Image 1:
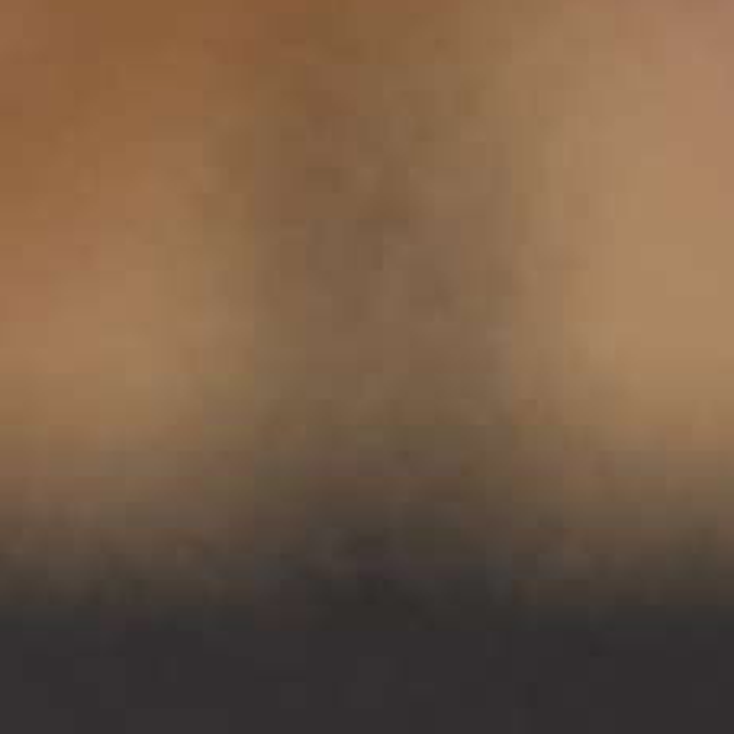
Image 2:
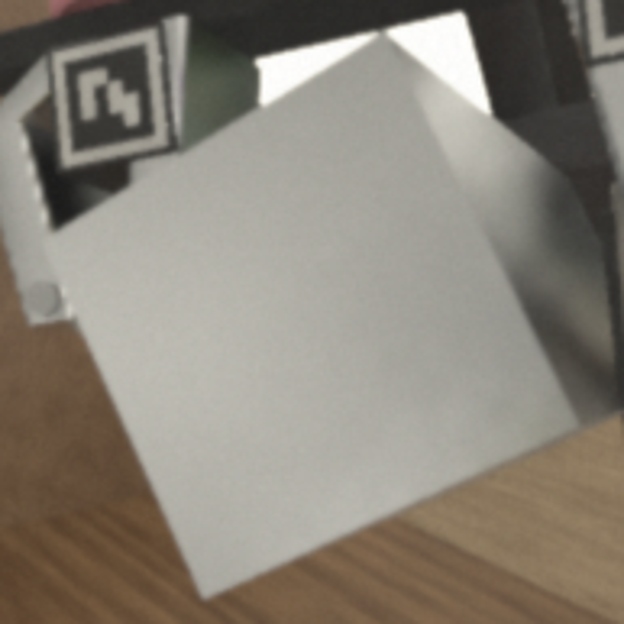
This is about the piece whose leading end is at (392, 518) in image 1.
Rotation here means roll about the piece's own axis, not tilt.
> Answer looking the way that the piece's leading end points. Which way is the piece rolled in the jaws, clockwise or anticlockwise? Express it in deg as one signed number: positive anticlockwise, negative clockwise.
-19.2

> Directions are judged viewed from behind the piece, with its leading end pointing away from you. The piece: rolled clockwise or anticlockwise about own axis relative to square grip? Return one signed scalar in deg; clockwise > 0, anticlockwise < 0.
19.2

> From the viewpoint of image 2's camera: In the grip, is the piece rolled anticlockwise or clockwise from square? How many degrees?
Anticlockwise, 19.2°

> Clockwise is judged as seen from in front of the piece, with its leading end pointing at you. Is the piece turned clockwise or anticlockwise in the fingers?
Anticlockwise
